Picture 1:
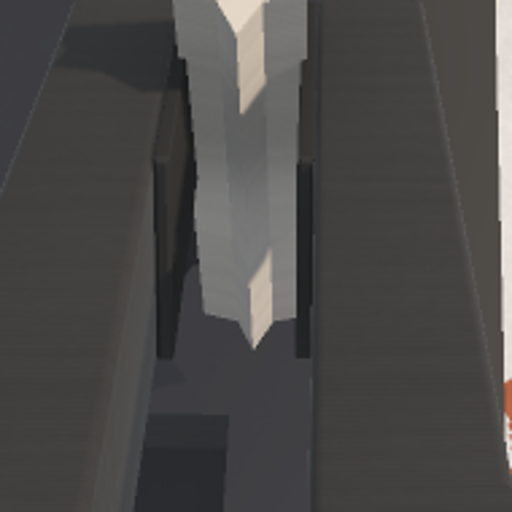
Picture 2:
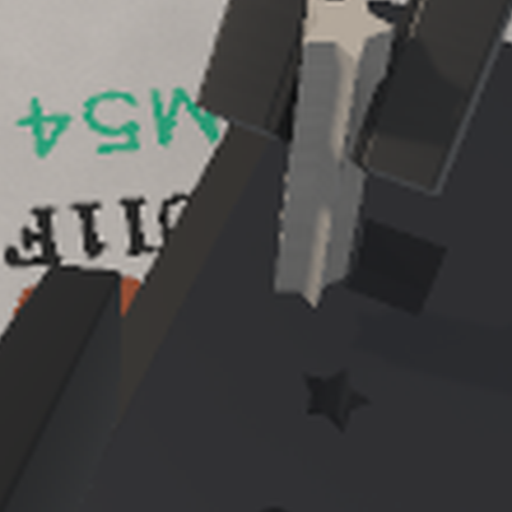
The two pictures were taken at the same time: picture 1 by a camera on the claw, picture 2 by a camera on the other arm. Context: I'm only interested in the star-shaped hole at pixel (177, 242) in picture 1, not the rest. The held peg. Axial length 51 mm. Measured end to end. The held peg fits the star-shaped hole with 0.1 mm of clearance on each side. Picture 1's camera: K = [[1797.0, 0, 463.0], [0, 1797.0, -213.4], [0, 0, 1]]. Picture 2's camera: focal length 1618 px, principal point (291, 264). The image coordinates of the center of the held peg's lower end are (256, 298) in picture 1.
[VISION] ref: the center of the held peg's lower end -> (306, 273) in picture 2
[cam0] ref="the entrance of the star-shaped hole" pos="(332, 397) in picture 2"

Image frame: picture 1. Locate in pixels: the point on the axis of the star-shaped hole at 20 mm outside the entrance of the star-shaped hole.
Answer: (167, 160)
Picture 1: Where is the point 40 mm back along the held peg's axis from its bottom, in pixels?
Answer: (245, 63)
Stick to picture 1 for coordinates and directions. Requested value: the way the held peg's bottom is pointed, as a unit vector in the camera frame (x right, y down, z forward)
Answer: [-0.07, 0.64, 0.76]
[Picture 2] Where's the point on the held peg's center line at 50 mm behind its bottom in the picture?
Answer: (344, 31)
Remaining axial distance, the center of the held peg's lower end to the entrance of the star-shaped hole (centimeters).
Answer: 1.1 cm
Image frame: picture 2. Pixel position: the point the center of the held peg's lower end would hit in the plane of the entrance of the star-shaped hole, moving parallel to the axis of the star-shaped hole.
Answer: (299, 319)
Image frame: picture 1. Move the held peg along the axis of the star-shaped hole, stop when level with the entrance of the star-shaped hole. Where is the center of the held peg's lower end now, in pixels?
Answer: (257, 337)
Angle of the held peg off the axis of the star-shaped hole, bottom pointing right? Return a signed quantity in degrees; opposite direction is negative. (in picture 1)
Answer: 0
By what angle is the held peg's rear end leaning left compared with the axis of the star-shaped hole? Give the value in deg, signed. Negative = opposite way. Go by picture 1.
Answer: 0
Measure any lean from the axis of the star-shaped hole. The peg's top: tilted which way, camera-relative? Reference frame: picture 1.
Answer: Away from the camera.
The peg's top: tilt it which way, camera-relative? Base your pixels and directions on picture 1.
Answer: Toward the camera.
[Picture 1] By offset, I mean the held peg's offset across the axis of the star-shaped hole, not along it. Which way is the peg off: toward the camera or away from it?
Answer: Toward the camera, 10 mm.
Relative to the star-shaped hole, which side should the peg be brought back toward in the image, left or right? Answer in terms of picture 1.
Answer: Left
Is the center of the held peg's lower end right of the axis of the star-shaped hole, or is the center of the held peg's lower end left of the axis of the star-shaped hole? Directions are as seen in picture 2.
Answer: left
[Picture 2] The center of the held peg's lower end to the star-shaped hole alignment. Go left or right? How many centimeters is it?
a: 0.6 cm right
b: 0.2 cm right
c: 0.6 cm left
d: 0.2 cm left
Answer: a
